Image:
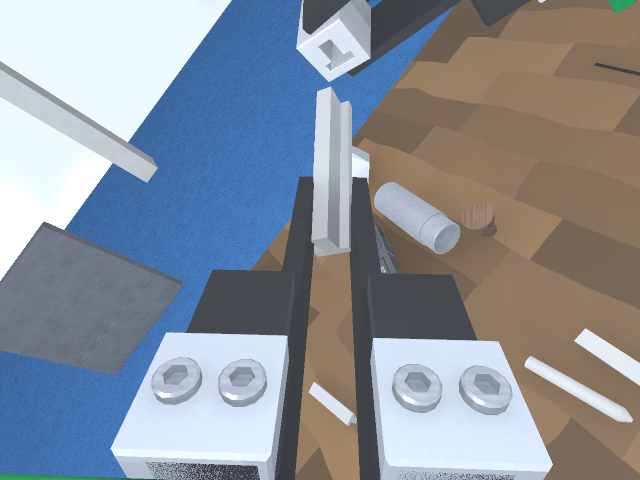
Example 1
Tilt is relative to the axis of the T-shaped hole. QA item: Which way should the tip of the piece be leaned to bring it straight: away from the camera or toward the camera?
The tip should be leaned 1.6° toward the camera.
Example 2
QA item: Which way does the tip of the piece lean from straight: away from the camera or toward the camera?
The tip leans 1.6° away from the camera.
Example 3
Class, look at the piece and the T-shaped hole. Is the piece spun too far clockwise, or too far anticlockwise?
clockwise
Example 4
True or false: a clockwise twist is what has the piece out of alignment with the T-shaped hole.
True
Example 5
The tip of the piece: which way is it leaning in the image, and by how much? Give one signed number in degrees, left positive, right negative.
1.7°
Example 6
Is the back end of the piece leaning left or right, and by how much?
Right, 1.7°
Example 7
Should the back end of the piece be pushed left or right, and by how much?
Left, 1.7°
